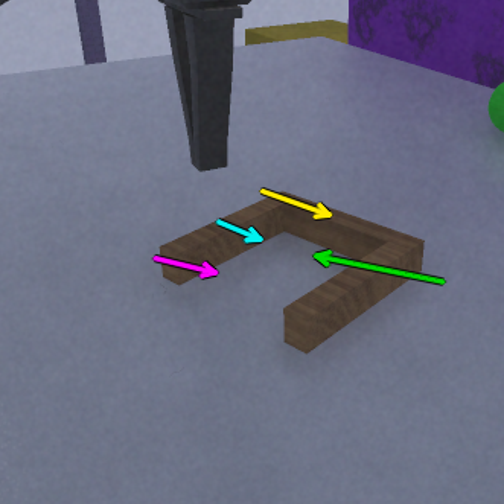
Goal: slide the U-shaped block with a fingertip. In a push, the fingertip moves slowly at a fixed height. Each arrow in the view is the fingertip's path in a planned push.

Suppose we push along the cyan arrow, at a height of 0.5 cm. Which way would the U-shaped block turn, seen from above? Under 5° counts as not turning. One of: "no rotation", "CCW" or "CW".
no rotation
